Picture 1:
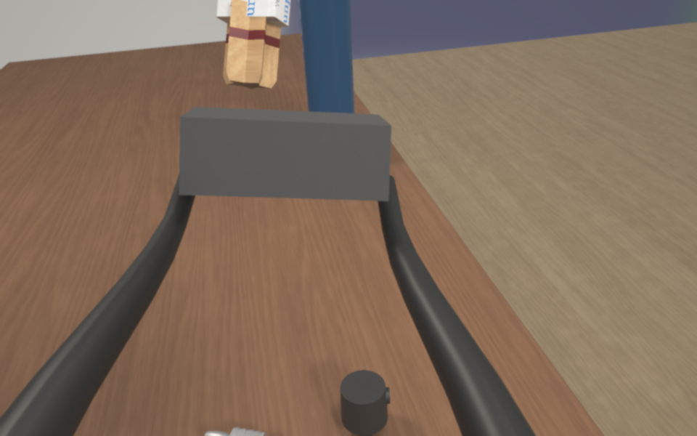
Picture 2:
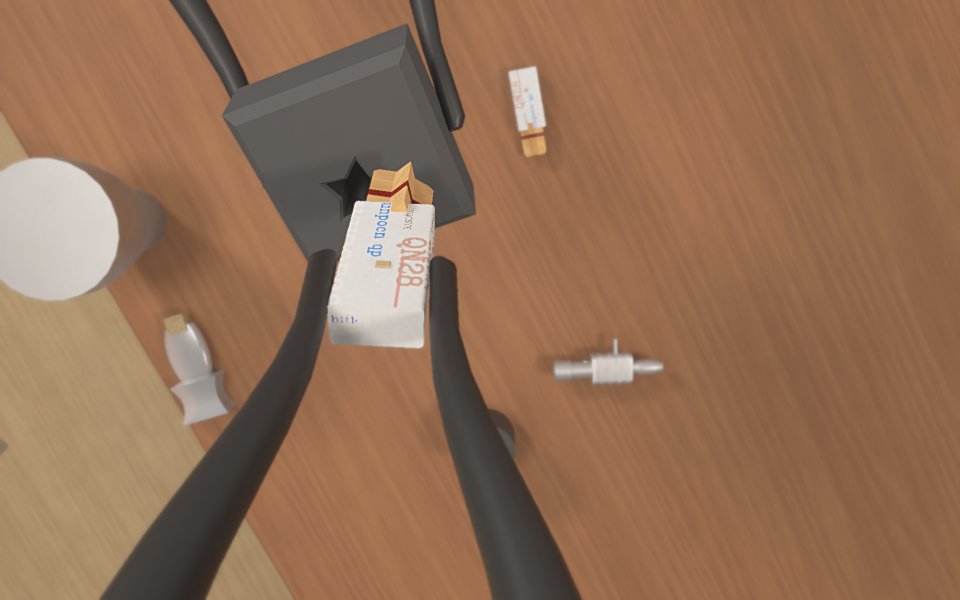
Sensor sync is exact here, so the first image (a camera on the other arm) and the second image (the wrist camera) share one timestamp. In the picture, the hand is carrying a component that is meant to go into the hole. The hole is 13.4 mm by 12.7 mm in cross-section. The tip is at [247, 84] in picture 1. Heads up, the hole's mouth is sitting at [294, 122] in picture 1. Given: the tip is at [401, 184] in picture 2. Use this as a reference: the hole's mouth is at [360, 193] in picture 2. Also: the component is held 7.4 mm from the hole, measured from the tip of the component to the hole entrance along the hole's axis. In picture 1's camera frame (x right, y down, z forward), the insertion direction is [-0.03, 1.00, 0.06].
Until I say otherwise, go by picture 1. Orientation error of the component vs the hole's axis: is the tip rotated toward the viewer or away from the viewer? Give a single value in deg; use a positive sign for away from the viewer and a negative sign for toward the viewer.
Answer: 0

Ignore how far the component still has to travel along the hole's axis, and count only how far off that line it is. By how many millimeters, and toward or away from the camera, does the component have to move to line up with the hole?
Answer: 1.5 mm away from the camera.

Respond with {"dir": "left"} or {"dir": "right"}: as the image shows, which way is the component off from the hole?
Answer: {"dir": "left"}

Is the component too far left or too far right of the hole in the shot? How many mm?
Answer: Left, 10.3 mm

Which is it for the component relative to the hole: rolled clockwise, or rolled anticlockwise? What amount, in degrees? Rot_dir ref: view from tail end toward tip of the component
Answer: Clockwise, 23 degrees
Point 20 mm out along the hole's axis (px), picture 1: [296, 30]
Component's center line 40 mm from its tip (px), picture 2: [378, 312]
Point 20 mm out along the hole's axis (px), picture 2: [351, 245]
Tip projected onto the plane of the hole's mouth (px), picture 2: [402, 167]
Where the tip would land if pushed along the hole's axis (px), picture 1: [246, 119]

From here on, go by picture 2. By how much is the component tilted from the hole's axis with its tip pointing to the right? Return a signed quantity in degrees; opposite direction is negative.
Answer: 3

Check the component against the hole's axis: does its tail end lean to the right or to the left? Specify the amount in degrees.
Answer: Left, 3 degrees
